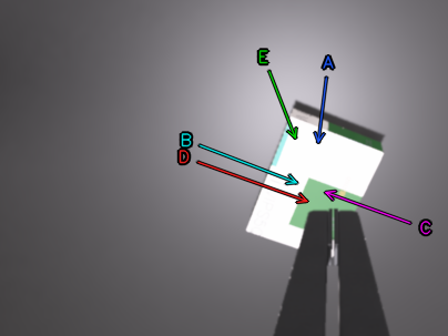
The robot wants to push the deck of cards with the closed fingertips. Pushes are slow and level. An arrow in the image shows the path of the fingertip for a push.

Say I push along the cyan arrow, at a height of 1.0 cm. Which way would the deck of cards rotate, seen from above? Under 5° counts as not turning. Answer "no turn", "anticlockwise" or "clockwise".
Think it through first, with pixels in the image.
The push goes from [199, 145] to [296, 182].
In the image, it goes mostly right.
The center of mass is at [313, 187].
The push's line passes through the center of mass.
Pushing right, through the center of mass, slides it with almost no turn.
Answer: no turn
